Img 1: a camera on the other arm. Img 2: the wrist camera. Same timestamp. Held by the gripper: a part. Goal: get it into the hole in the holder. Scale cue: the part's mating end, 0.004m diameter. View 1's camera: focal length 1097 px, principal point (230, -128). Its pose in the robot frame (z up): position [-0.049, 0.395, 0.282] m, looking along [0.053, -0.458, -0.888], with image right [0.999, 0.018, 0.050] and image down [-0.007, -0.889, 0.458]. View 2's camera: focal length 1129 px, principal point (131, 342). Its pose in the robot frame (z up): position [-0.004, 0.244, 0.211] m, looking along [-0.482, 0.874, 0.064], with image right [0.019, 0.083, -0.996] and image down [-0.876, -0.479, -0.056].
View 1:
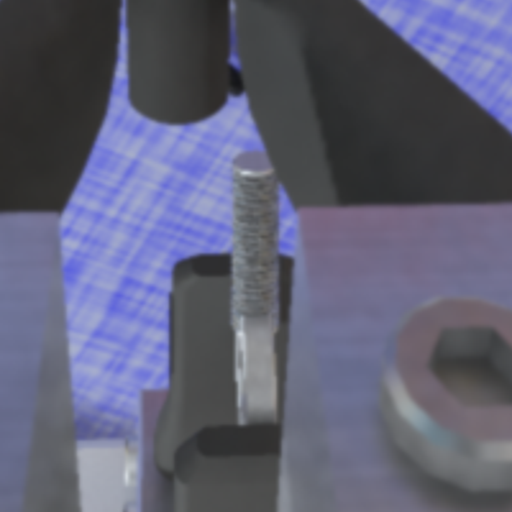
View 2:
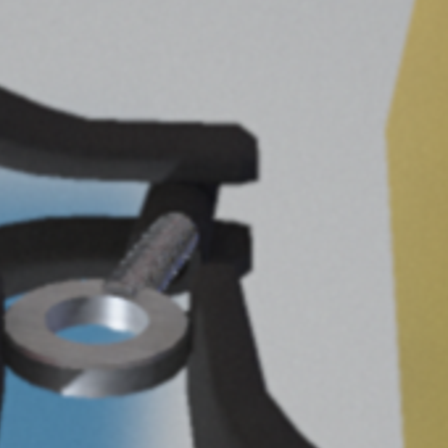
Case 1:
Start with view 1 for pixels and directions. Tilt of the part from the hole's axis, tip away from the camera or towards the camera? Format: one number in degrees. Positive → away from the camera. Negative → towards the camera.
11
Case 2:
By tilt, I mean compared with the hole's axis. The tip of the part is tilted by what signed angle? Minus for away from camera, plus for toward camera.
-11°
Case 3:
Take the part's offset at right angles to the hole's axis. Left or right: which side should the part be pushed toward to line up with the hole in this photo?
left
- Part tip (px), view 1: (256, 160)
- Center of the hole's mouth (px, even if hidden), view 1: (178, 97)
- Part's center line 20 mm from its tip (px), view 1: (255, 375)
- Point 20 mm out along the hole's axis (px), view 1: (179, 294)
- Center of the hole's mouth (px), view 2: (164, 262)
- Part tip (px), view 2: (176, 233)
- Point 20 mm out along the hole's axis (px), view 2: (136, 367)
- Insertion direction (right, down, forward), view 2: [0.14, -0.48, 0.87]
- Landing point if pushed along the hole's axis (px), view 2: (184, 201)
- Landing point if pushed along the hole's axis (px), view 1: (258, 83)
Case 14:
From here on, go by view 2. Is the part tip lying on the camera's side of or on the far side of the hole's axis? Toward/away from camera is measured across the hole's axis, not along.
Camera's side
